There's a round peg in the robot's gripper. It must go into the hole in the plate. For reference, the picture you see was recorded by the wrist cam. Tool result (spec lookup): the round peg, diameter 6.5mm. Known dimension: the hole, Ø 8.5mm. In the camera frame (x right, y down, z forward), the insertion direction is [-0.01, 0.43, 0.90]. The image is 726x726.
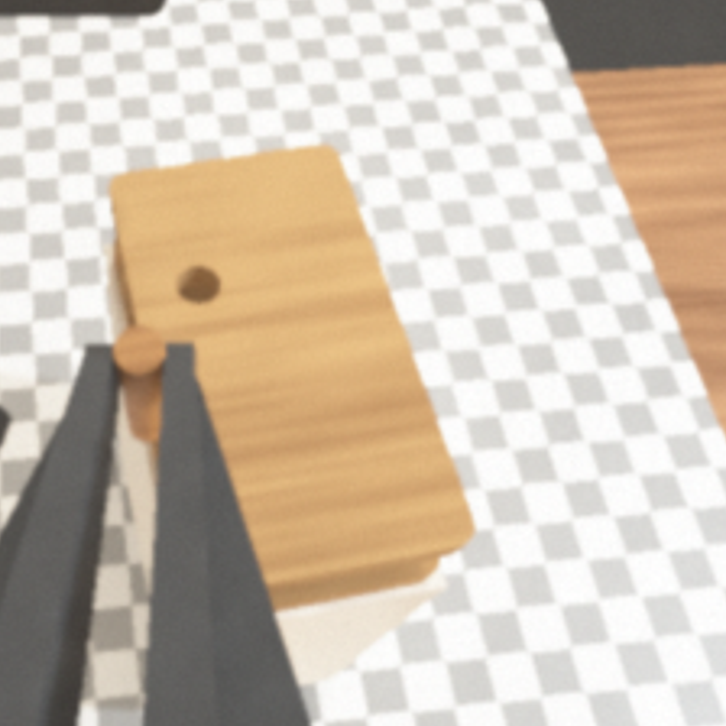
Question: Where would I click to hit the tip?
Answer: (147, 424)

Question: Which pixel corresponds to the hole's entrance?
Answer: (198, 284)

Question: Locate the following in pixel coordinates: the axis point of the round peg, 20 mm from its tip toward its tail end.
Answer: (143, 393)

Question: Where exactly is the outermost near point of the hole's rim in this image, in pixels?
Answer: (197, 303)

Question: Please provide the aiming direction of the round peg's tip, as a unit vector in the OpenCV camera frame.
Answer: [0.01, 0.25, 0.97]

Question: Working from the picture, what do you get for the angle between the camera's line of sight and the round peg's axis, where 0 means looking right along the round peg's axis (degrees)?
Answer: 13

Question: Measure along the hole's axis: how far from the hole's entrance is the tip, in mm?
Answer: 1 mm

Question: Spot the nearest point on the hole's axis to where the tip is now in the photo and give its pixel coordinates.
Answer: (198, 282)

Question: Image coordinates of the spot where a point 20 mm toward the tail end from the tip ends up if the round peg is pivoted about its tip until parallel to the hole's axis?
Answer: (146, 368)

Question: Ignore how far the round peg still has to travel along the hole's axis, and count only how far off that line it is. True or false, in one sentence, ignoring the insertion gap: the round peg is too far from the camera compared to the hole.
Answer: False, it is not too far from the camera.

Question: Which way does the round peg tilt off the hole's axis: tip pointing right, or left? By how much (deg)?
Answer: 1° right

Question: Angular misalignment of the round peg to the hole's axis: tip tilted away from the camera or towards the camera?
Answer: away

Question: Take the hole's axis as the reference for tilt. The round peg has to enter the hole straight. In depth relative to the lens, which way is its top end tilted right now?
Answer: Toward the lens
